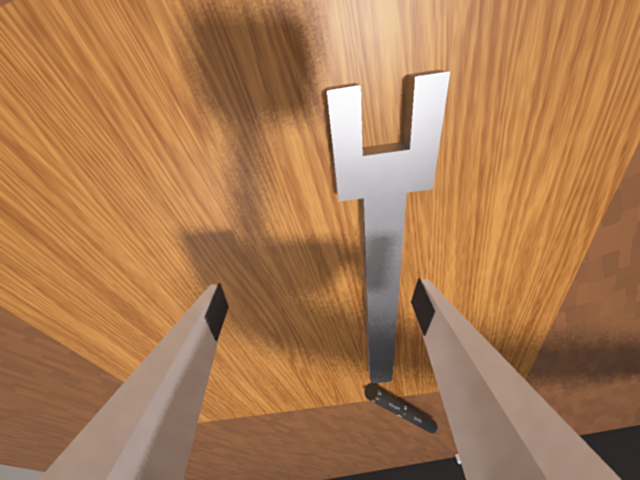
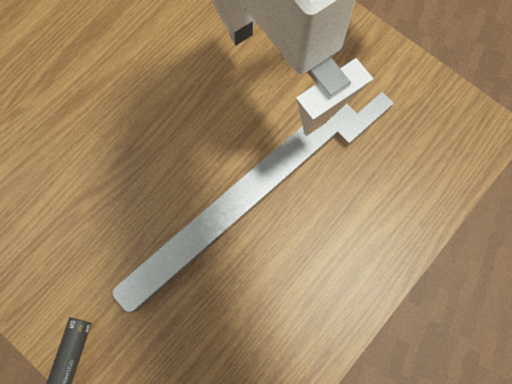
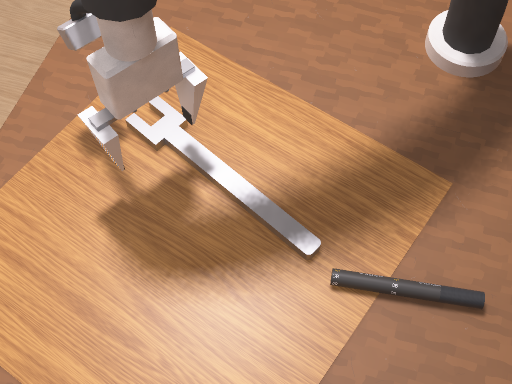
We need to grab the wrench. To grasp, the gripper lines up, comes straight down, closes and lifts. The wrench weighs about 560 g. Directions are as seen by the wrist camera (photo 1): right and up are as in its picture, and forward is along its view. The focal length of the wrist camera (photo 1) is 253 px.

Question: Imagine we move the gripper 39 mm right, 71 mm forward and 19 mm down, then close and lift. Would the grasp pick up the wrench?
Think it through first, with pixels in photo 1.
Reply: Open fingertips: (318, 300) and (431, 297)
Their height above the table: 7 mm
Way in: clear.
The fingers overlap it by 5 mm from their tips.
Width at the pads: 22 mm
Once gripped, the pads press on it about 5° from head-on.
Weight: about 560 g
Center of mass: (381, 279), 18 mm horizontally from the middle of where it's gripped
The pads can hold that.
Answer: Yes.

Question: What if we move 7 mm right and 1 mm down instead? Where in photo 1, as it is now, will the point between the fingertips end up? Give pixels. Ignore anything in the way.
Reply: (335, 295)

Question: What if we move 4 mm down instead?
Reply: (319, 301)

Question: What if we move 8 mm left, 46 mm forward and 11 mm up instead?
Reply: (306, 258)

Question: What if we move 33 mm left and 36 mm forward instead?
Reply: (261, 280)

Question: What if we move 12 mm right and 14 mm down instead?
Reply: (348, 326)

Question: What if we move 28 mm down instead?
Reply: (319, 359)
